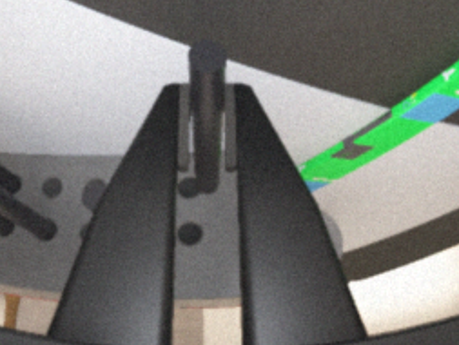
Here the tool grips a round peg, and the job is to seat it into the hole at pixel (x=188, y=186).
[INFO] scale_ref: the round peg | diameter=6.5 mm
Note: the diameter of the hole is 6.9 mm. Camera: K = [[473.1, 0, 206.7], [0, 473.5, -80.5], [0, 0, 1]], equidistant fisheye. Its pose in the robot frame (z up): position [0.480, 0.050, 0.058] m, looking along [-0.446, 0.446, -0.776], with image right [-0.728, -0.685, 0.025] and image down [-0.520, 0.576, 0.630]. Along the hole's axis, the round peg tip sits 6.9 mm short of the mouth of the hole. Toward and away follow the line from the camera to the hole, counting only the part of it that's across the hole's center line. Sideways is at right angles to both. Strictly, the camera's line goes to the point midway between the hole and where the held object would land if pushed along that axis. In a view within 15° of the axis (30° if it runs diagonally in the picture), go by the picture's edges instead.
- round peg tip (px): (207, 183)
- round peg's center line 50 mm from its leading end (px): (207, 98)
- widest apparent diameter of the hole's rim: 24 px
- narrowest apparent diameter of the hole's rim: 21 px
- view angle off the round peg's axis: 19°
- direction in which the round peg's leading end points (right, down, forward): [0.00, 0.77, 0.63]
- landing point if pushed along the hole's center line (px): (210, 190)
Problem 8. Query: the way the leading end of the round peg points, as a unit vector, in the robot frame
[-0.69, 0.73, 0.00]
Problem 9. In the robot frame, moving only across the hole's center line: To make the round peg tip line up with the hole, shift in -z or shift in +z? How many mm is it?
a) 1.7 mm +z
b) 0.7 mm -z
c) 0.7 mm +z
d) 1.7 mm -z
d
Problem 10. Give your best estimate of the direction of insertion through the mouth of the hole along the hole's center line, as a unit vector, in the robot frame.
[-0.78, 0.62, 0.00]
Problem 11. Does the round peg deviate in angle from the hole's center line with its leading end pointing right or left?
left
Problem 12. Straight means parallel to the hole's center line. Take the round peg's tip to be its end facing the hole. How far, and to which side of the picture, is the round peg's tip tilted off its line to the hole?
7° to the left
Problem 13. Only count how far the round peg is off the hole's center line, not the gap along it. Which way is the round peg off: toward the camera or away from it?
Toward the camera, 4.1 mm.
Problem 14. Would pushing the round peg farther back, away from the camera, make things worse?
No
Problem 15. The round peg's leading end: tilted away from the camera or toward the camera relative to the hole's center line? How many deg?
away, 4°
